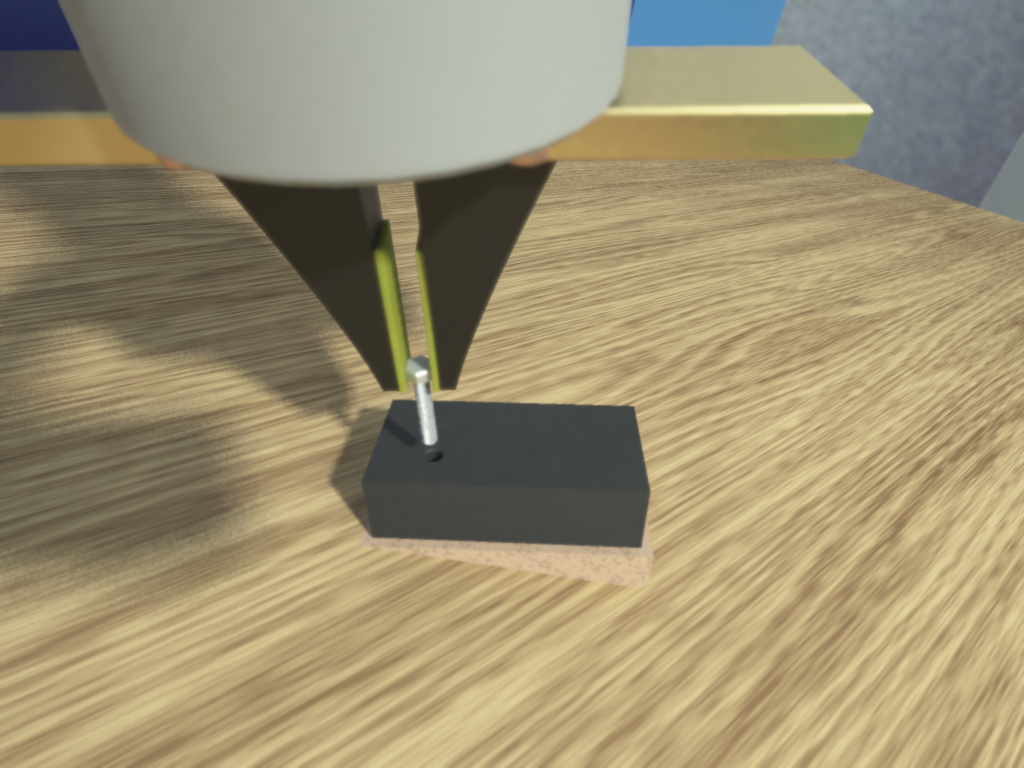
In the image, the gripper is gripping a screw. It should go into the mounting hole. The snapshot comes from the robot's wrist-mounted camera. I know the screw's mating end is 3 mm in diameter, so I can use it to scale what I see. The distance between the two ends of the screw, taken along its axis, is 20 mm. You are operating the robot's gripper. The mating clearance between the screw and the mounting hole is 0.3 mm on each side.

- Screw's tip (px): (429, 439)
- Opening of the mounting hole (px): (433, 454)
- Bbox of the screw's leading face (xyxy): [422, 433, 437, 445]
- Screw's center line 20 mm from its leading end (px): (419, 365)
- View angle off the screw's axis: 40°
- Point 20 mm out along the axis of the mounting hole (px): (424, 372)
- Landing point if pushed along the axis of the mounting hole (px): (432, 461)

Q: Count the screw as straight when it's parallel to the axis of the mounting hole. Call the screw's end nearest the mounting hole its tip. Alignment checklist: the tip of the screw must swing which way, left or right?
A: left

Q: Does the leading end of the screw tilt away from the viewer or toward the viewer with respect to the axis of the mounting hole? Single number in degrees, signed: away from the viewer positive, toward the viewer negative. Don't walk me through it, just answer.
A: 11

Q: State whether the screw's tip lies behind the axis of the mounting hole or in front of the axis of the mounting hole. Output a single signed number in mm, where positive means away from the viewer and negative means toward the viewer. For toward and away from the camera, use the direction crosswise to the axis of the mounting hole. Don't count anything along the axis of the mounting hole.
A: -2.0

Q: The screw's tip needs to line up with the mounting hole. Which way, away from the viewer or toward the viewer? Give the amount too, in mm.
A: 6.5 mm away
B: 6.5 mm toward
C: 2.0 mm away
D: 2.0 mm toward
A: C
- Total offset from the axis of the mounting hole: 2.1 mm
